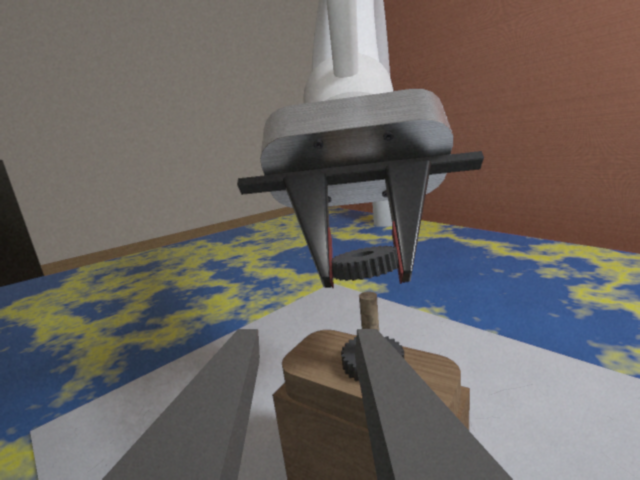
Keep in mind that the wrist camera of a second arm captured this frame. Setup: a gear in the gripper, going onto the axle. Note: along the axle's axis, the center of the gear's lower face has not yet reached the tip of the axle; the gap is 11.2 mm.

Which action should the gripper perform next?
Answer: Swing the gear's rear end 7° right and 8° towards the camera, pivoting on its bottom. Shift the gear 1.8 mm towards the camera. Then push it straight on.
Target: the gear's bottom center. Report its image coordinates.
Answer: (365, 270)
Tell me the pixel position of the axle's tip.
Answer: (367, 295)
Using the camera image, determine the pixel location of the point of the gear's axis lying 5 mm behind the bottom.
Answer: (363, 259)
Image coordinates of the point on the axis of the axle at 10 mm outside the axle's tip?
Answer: (366, 274)
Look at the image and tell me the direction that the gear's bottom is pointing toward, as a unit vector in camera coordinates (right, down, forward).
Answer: [0.22, 0.97, 0.14]
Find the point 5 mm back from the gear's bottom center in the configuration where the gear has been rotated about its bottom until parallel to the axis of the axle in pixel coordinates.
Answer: (365, 259)
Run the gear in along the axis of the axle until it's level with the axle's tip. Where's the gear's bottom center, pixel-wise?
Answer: (367, 293)
